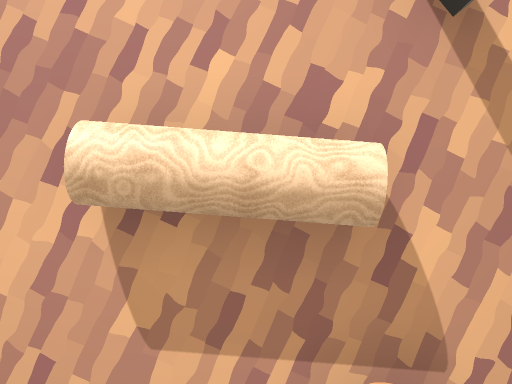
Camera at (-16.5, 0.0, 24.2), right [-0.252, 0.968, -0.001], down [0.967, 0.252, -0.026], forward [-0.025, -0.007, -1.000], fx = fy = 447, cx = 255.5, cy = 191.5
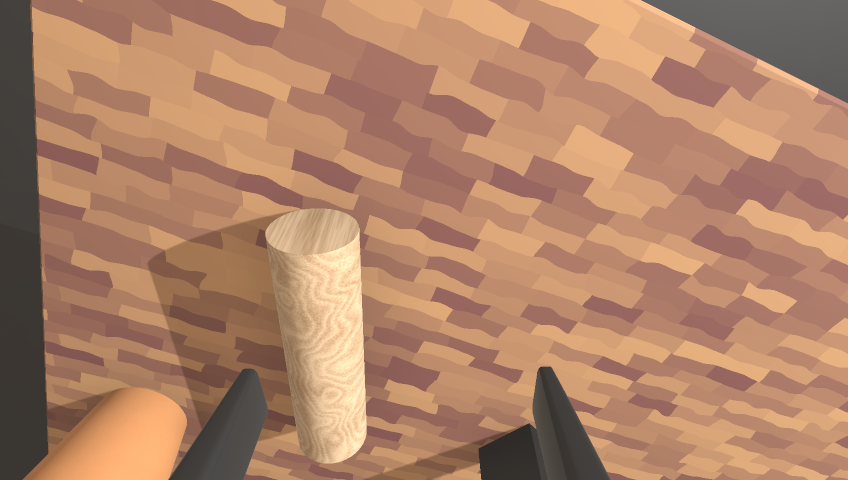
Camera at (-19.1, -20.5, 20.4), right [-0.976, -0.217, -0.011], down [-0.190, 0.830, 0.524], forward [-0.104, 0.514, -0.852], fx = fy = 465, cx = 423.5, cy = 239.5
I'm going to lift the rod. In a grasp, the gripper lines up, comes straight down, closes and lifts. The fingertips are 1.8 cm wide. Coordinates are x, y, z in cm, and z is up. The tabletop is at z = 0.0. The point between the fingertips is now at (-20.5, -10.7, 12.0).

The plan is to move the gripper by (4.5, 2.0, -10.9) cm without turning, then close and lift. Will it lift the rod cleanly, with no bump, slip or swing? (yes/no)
yes

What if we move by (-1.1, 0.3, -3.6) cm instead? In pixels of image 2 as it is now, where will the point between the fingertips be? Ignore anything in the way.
(433, 314)
